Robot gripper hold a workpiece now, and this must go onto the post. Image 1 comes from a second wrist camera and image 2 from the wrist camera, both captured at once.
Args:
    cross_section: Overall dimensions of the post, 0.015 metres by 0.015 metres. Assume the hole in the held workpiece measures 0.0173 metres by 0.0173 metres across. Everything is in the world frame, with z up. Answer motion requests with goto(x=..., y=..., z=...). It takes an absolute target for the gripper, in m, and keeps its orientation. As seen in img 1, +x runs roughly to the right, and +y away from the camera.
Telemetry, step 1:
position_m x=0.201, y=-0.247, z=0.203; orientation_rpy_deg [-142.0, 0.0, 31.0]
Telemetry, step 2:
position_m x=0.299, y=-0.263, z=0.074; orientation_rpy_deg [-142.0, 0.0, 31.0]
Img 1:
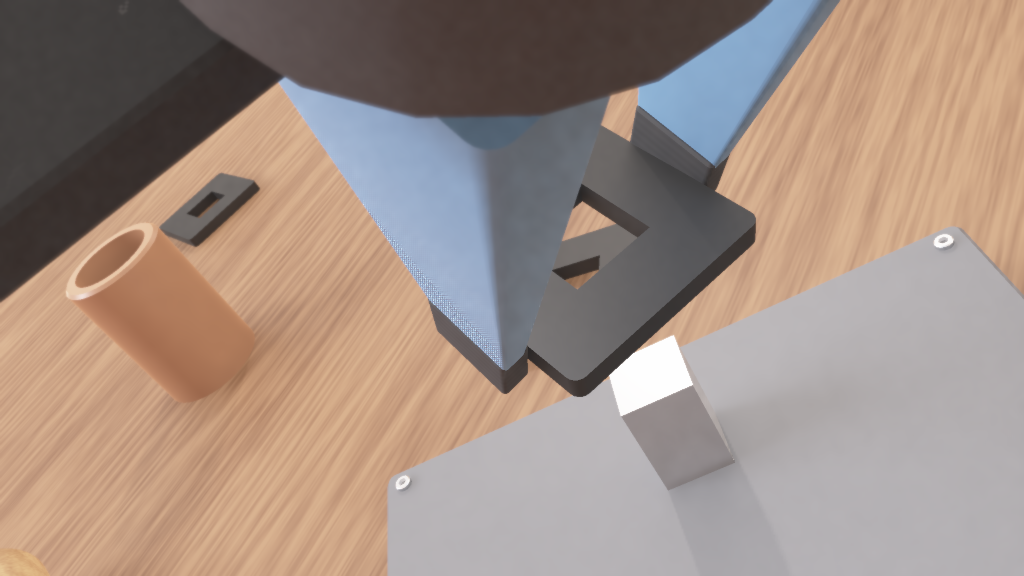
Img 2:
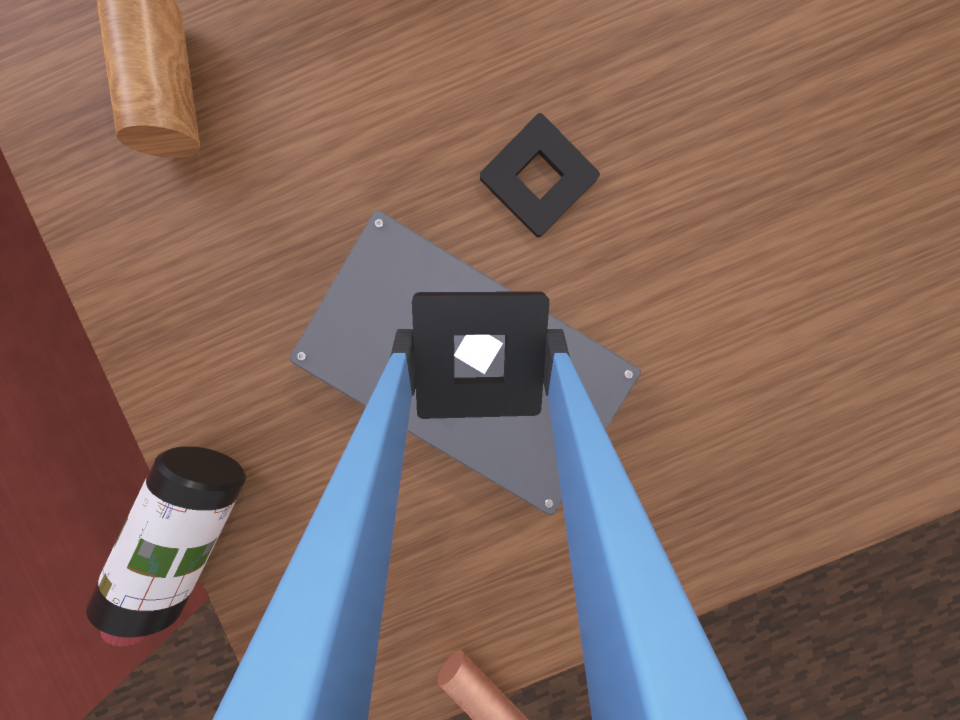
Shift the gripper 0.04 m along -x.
goto(x=0.259, y=-0.263, z=0.074)
